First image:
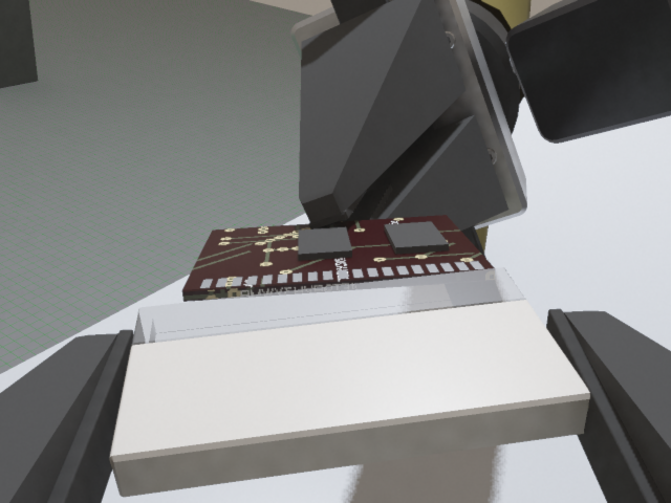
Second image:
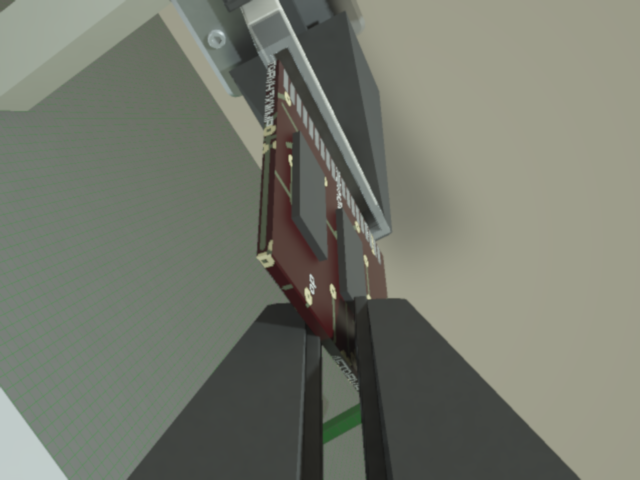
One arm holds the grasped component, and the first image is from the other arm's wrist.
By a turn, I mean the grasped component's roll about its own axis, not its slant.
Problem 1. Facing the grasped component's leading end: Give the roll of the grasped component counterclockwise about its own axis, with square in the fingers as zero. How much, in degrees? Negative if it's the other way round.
-19.9

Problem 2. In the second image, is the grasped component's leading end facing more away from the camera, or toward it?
away

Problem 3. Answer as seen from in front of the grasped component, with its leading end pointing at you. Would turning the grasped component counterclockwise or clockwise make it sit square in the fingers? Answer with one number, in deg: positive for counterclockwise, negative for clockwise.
19.9

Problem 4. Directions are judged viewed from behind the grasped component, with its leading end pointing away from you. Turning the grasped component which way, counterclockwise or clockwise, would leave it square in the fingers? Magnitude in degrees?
clockwise, 19.9 degrees

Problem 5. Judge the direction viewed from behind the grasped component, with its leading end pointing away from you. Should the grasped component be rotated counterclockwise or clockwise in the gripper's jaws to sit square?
clockwise
